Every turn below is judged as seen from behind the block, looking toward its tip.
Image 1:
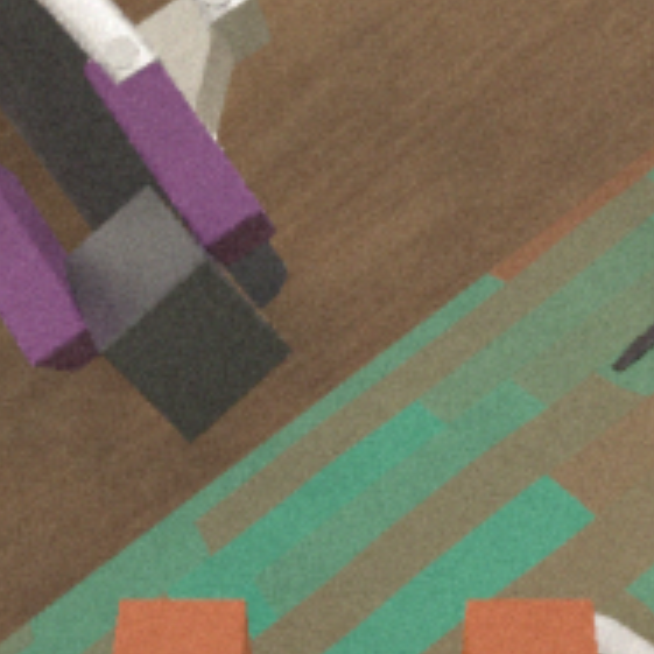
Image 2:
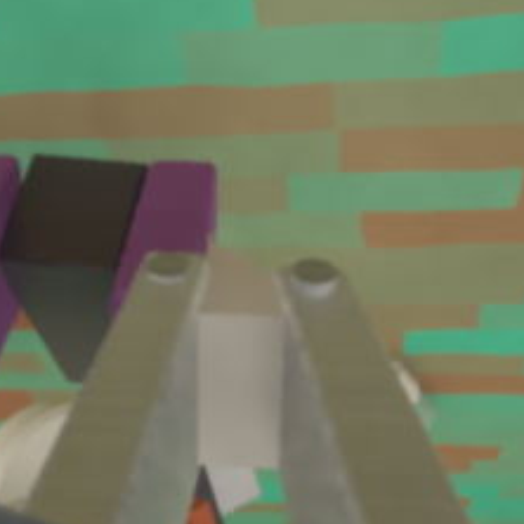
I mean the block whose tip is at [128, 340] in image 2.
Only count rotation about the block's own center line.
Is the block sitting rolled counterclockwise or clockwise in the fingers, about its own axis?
clockwise
